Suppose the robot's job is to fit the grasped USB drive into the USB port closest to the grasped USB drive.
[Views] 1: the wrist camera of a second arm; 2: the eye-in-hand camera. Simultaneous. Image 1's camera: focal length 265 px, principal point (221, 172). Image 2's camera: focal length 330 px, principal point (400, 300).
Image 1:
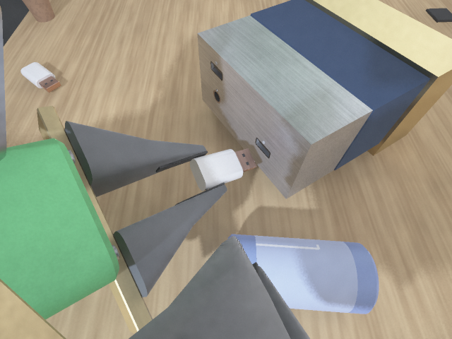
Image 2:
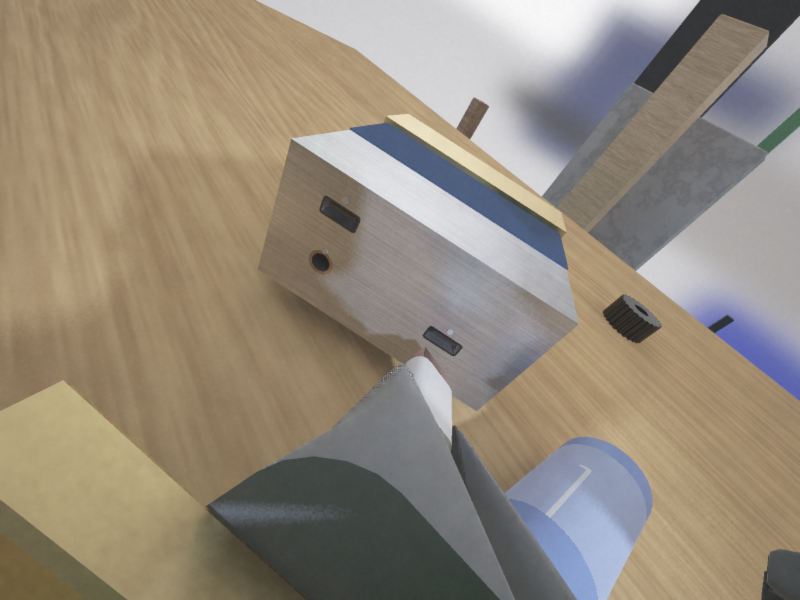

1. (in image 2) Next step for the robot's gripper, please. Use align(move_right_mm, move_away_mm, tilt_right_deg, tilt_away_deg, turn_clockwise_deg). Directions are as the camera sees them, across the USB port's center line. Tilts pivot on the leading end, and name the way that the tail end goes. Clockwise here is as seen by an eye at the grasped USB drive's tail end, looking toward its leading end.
align(1.2, -4.5, -6, 18, -21)
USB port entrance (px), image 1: (262, 148)
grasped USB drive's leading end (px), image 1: (250, 158)
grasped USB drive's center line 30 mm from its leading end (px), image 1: (209, 171)
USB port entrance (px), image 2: (442, 341)
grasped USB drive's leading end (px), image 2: (430, 363)
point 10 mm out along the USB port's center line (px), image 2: (435, 359)
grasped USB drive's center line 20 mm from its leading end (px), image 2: (426, 393)
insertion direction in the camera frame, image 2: [0.32, -0.49, 0.81]
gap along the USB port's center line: 8 mm
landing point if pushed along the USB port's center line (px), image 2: (435, 349)
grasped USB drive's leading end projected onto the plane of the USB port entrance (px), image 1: (261, 152)
